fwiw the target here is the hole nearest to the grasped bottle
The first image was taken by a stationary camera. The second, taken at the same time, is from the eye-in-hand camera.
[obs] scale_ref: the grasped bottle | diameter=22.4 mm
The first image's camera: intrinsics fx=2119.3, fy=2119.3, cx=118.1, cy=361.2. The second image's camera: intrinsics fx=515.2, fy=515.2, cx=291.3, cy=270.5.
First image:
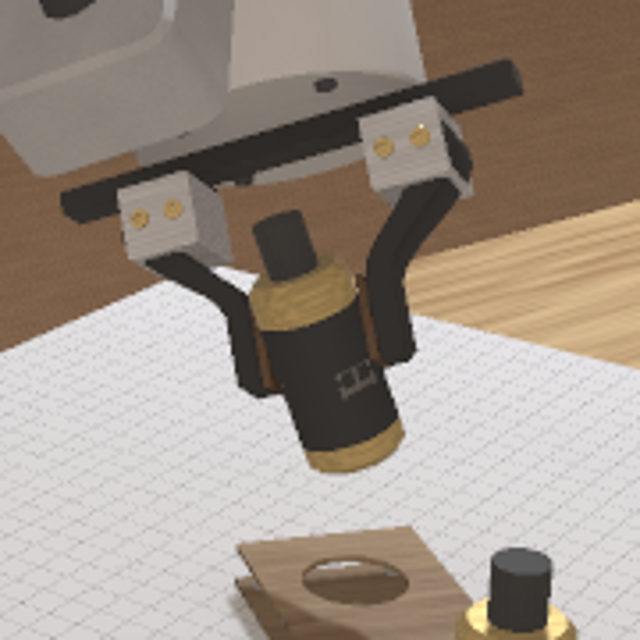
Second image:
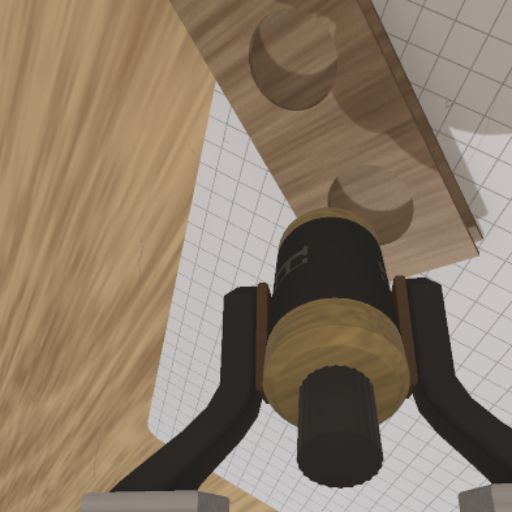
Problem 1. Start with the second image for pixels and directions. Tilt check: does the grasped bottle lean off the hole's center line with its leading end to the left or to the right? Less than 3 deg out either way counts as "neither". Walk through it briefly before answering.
Leading end at (328, 250)
50 mm back along its center line: (337, 421)
If it were straight, that would be at (216, 410)
The difference has a component of 117.9 px to the right
At about 6.65 px/mm, that's 117.9 / 6.65 = 17.7 mm
Its tail end leans asin(17.7 / 50) = 21° that way, so its leading end points to the left
Answer: Left
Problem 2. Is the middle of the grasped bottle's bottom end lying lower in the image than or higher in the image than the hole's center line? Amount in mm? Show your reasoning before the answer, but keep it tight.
Leading end at (328, 250), hole at (369, 206)
Gap along the axis ≈ 33.0 mm
Pushed straight in, it lands at (369, 192)
Its miss has a component of 14.2 px toward the top of the picture
Scale that way ≈ 3.33 px/mm
Offset = 14.2 / 3.33 = 4.3 mm
Answer: 4.3 mm higher
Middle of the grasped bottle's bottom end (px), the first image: (359, 455)
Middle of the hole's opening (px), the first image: (355, 580)
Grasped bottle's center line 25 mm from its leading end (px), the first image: (323, 353)
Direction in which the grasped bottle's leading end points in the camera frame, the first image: [0.34, 0.90, 0.27]
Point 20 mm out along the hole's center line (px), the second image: (347, 240)
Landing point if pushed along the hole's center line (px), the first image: (352, 588)
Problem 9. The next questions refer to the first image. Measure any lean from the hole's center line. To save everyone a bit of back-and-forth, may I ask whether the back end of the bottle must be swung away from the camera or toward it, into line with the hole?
Toward
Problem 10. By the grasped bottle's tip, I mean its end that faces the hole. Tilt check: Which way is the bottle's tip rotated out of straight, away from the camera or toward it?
The tip is rotated 2° toward the camera.
